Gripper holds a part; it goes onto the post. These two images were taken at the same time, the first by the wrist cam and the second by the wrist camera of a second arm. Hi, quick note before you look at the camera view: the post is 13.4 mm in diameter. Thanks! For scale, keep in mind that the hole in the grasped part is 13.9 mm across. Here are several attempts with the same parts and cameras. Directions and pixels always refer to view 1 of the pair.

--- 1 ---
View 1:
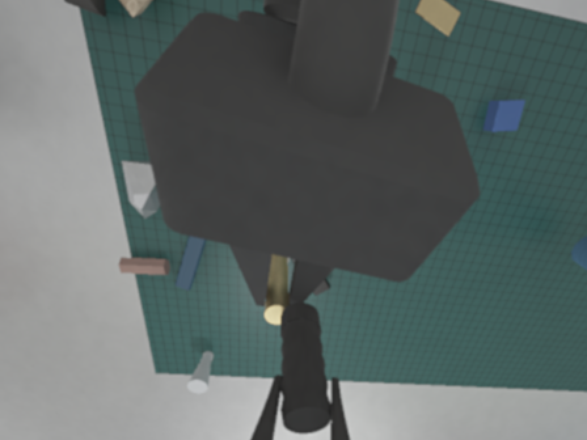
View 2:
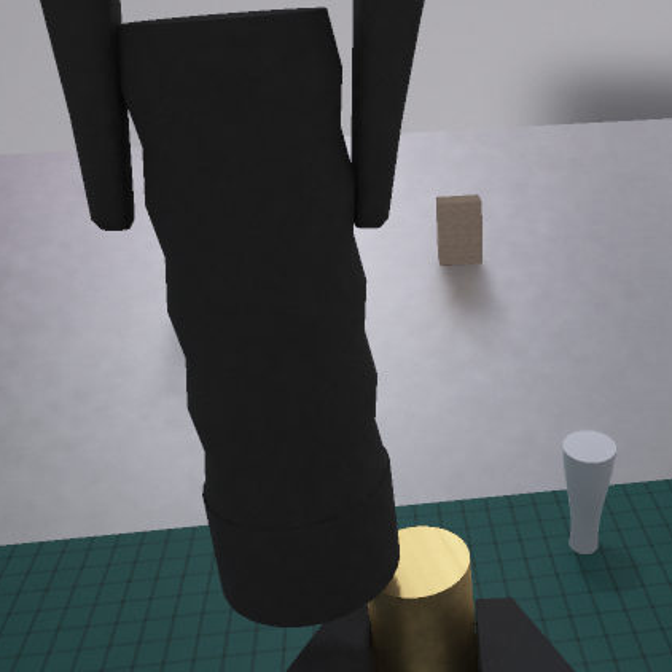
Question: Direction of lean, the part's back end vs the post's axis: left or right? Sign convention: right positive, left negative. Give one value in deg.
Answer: 0.0
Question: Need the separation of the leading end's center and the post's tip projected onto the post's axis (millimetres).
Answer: 2.9

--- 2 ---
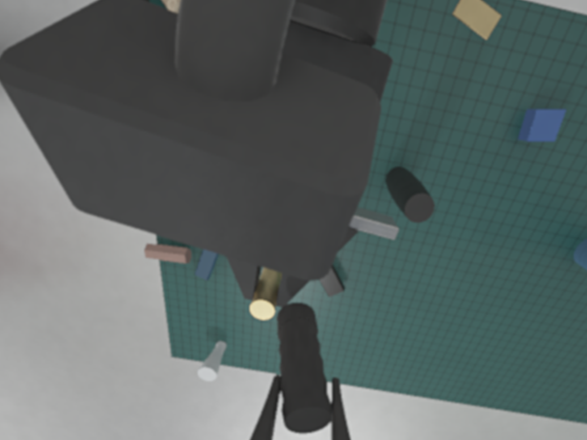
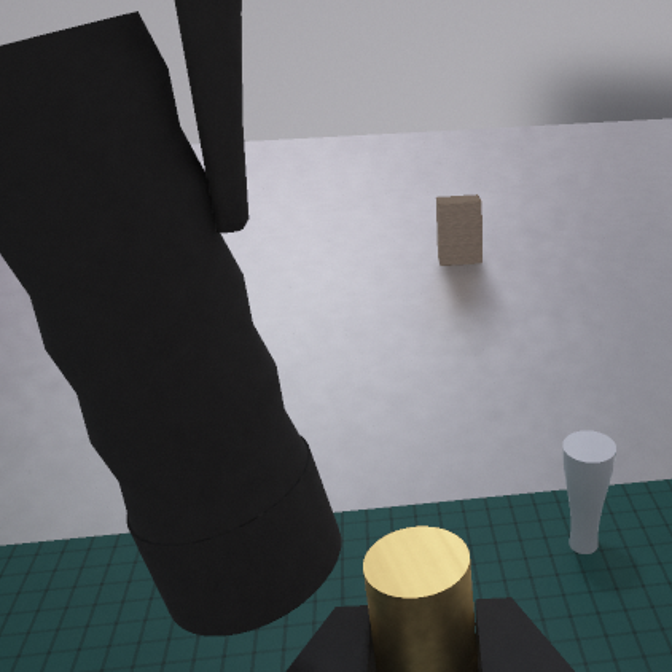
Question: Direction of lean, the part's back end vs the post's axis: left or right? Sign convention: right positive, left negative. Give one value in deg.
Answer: 9.5
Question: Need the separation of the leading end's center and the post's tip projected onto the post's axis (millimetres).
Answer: 3.1

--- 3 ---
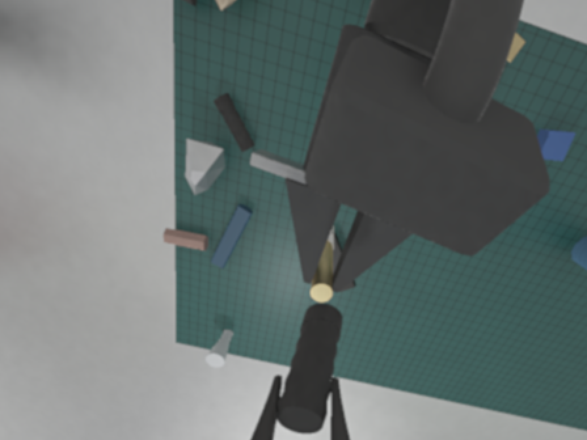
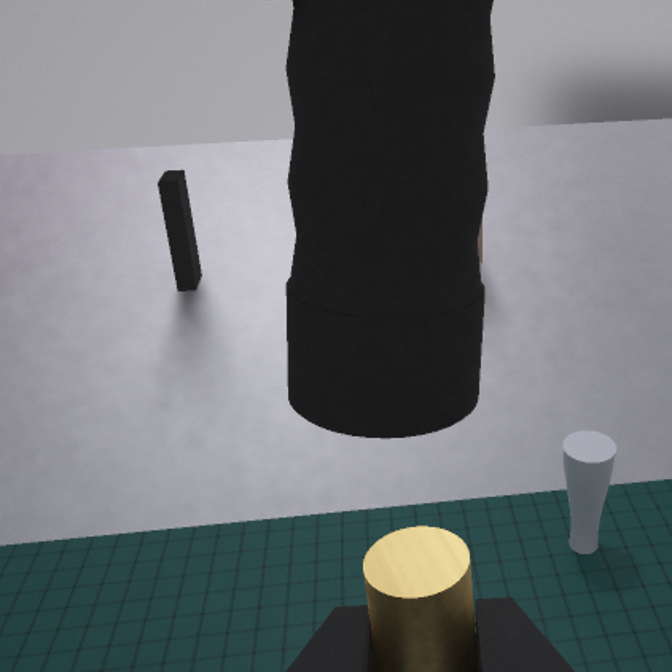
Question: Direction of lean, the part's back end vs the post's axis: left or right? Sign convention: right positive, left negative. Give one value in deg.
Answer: -7.1
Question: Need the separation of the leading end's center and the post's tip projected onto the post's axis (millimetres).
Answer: 24.4
